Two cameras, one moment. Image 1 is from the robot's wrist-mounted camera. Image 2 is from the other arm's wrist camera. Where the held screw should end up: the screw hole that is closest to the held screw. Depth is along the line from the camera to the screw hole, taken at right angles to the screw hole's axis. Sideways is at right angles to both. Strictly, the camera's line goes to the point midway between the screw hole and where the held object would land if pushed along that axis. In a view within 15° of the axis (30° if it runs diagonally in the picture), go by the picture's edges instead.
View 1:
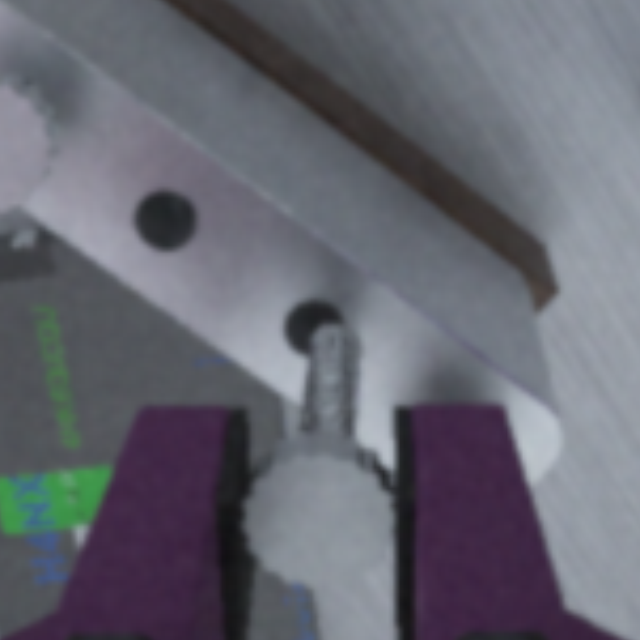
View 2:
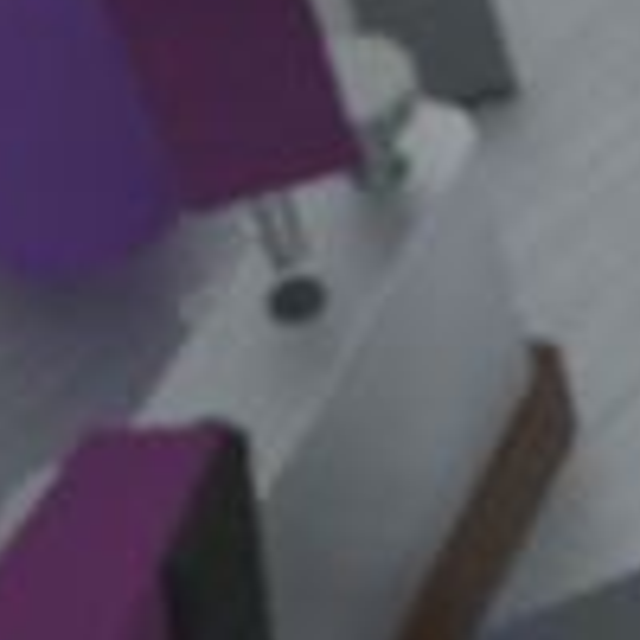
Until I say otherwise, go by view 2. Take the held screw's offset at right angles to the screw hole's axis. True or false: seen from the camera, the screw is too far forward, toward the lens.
False
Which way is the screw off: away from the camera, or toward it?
away
